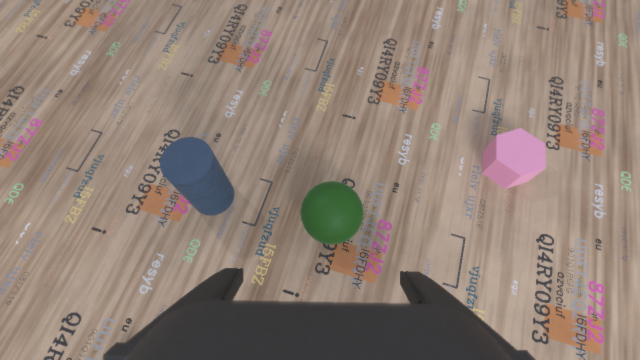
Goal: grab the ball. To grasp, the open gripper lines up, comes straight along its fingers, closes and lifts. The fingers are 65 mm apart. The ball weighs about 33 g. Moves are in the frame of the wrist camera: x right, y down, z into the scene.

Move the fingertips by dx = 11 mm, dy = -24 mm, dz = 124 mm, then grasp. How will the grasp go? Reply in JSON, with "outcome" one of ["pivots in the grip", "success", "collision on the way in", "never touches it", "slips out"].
{"outcome": "success"}

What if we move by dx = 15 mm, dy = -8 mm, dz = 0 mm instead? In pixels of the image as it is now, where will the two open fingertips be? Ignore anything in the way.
(279, 255) and (435, 257)

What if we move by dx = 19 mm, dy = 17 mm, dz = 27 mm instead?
(293, 295) and (425, 298)
